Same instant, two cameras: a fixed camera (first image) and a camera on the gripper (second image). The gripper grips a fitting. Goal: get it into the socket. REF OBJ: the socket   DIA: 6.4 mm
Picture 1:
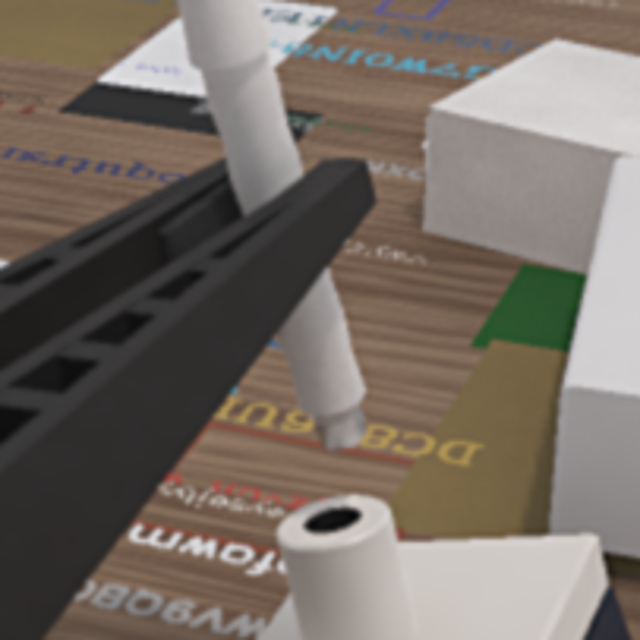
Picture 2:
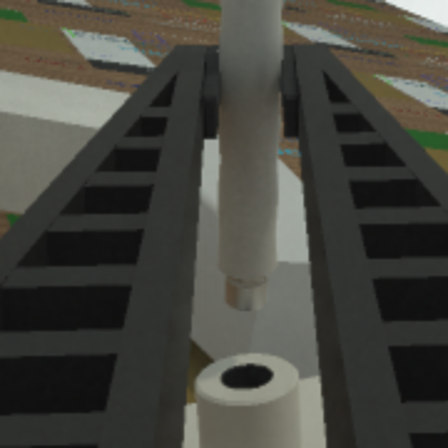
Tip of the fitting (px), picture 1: (342, 436)
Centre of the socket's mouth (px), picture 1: (332, 520)
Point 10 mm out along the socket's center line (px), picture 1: (313, 440)
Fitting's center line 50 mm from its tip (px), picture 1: (229, 45)
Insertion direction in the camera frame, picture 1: [0.24, 0.94, 0.26]
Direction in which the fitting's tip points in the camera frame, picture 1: [0.27, 0.87, 0.42]
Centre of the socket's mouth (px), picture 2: (246, 376)
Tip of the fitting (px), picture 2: (246, 299)
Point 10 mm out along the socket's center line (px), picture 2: (241, 303)
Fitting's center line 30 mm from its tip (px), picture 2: (250, 87)
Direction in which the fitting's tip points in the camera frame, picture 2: [-0.04, 0.94, 0.33]
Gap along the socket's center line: 8 mm
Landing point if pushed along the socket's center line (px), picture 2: (250, 359)
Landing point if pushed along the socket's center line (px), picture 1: (358, 502)
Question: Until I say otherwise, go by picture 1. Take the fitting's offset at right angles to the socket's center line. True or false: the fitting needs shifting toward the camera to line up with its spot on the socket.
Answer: True
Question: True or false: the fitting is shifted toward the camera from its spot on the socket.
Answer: False
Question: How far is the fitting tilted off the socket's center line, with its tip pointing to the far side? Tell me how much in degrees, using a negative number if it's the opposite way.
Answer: 10
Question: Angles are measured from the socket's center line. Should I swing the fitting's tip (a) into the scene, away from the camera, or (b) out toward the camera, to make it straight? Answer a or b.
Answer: b
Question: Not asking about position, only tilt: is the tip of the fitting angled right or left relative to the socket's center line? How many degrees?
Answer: Right, 2 degrees
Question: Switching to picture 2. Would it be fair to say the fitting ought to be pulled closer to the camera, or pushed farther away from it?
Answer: pulled
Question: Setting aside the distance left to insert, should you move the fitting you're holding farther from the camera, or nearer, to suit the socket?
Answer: Nearer
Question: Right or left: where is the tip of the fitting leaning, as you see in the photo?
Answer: left
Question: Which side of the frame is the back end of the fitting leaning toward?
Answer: Right
